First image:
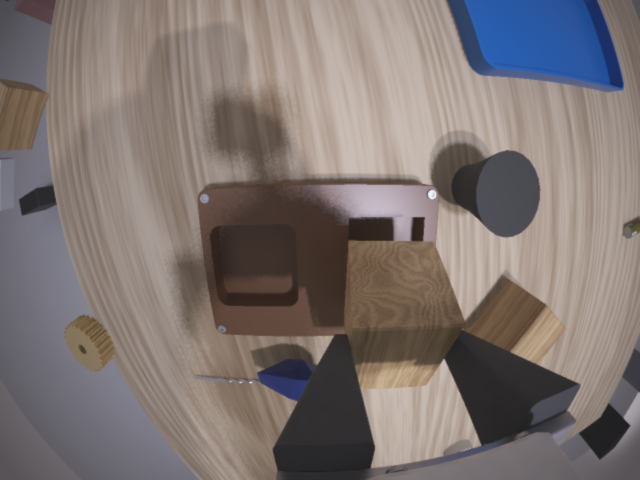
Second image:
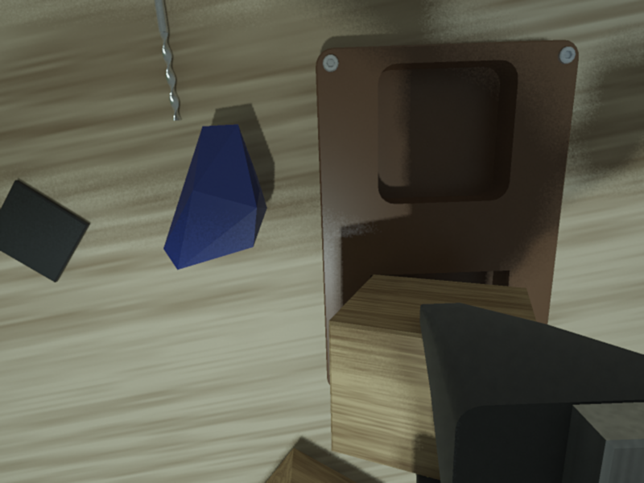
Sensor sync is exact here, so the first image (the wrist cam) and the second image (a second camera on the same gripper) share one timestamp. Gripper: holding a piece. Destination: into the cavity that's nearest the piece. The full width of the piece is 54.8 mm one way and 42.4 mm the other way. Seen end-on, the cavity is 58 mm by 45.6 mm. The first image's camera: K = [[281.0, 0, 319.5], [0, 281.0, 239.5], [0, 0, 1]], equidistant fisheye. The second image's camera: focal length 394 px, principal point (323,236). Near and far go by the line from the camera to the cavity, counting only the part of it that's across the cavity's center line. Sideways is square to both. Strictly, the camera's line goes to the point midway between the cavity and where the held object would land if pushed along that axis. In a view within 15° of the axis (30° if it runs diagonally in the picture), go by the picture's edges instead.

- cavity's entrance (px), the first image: (385,265)
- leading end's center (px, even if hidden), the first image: (385,280)
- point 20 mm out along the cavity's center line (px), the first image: (394,277)
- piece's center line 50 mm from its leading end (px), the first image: (397,362)
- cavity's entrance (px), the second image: (438,323)
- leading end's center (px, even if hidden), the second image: (443,332)
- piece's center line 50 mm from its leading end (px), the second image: (424,406)
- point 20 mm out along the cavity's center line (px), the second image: (453,347)
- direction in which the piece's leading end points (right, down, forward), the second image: [0.38, -0.18, 0.91]
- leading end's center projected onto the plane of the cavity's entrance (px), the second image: (431,314)
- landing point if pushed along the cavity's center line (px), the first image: (379,270)
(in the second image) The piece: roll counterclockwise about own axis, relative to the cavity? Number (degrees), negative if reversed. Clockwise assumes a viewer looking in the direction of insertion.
0
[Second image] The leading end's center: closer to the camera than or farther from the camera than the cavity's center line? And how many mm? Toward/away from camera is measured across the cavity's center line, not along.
closer, 5 mm
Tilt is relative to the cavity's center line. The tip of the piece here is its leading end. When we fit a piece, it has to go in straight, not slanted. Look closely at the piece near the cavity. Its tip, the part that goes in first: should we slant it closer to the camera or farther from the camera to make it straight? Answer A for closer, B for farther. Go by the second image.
A
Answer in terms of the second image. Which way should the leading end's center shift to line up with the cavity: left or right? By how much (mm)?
0 mm
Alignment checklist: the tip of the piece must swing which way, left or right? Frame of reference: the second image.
left
